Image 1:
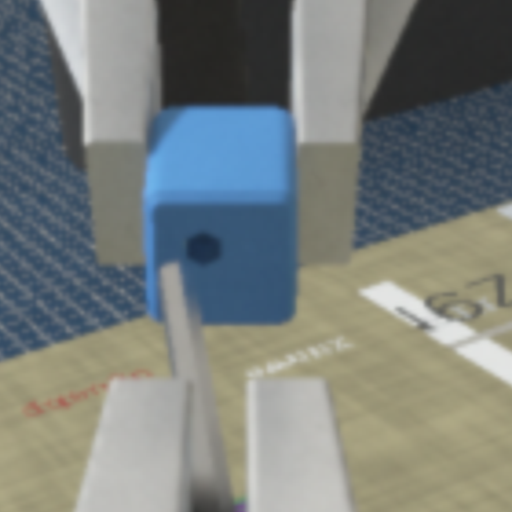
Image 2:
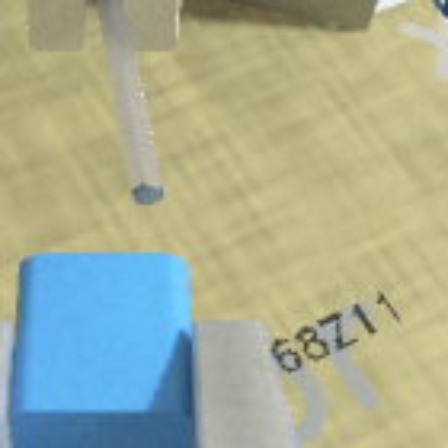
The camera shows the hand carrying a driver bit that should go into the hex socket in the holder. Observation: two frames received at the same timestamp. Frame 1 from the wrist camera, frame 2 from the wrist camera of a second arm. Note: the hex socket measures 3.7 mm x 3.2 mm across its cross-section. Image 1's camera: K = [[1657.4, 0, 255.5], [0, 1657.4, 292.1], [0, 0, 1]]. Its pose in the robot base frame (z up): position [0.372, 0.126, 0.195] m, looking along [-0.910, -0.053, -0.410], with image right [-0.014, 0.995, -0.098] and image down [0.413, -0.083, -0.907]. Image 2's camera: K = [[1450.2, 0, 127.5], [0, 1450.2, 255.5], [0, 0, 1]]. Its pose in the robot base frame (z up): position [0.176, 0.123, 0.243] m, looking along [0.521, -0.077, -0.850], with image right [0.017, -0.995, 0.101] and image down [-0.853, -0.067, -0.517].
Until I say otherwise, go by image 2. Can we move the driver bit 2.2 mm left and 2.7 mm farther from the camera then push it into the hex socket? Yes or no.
No. Tilt the driver bit's rear end 7 deg right, pivoting on its tip. Twist it 10 deg counterclockwise, as seen from its rear end. Then make that move, and slide it straight in.
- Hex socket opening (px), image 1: (203, 249)
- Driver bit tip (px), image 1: (174, 275)
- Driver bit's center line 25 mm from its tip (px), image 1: (206, 469)
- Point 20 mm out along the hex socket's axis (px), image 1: (197, 385)
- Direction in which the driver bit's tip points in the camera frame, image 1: [-0.13, -0.56, 0.82]
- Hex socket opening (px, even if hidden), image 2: (122, 291)
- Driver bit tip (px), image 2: (148, 195)
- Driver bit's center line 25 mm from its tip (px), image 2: (112, 10)
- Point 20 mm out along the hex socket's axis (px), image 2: (123, 124)
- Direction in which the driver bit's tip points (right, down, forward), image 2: [0.13, 0.74, -0.65]
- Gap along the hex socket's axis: 8.4 mm
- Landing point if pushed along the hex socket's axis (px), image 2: (148, 270)
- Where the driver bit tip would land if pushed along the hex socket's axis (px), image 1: (178, 223)
